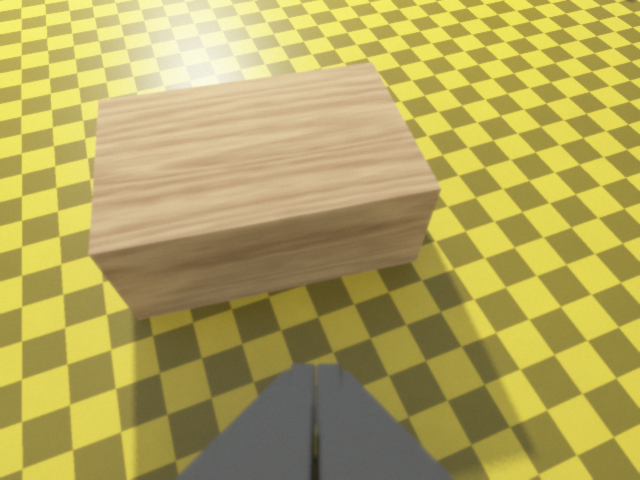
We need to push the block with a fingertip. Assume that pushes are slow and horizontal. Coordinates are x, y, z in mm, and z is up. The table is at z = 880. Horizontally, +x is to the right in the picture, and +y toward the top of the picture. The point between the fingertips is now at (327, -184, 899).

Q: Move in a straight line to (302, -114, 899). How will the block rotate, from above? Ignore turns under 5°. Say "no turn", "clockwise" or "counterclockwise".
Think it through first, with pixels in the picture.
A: The push goes from (315, 393) to (240, 176).
In the picture, it goes mostly up.
The center of mass is at (262, 183).
The push's line passes left of the center of mass.
Pushing up, left of the center of mass, turns it clockwise.
Answer: clockwise
